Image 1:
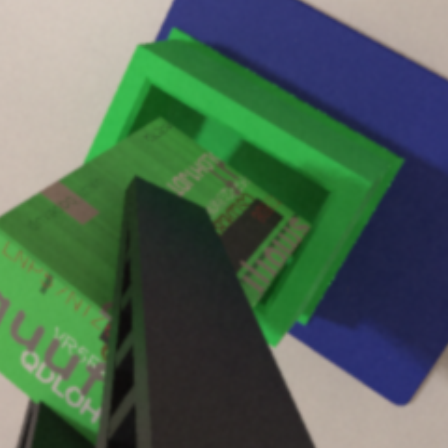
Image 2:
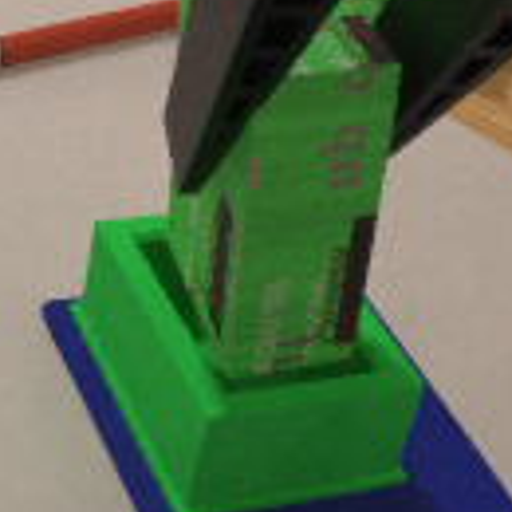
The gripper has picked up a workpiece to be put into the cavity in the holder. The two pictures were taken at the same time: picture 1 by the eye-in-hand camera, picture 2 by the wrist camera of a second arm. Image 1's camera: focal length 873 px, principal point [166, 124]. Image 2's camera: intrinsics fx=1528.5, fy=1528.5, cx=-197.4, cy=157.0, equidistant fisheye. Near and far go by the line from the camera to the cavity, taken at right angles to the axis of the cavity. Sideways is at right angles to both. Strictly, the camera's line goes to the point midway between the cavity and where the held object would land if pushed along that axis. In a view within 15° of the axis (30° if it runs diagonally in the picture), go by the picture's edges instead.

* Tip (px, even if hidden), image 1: [209, 210]
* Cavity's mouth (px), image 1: [205, 195]
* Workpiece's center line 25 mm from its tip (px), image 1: [161, 255]
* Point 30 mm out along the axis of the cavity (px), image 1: [148, 229]
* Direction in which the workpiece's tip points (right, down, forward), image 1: [0.42, -0.27, 0.86]
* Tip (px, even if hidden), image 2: [255, 298]
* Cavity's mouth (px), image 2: [253, 299]
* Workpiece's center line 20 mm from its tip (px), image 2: [265, 215]
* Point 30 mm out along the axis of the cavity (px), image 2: [284, 167]
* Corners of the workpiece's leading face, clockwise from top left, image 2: [169, 242], [280, 226], [348, 358], [227, 379]
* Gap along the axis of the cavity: 2.6 mm
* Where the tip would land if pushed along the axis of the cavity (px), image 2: [253, 309]
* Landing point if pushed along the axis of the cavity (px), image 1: [213, 207]

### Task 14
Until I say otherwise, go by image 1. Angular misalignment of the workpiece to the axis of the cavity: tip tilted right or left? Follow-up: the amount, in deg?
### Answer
1° right

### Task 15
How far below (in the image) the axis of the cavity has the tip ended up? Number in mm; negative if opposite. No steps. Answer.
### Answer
2.6

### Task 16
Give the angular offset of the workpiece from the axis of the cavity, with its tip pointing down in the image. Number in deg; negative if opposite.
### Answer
-7

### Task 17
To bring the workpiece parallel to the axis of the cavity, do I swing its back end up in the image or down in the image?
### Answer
Up

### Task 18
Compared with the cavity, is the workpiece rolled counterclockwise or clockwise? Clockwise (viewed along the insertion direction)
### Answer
Clockwise

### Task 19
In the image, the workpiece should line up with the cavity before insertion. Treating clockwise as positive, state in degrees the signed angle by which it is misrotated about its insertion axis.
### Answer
+5°
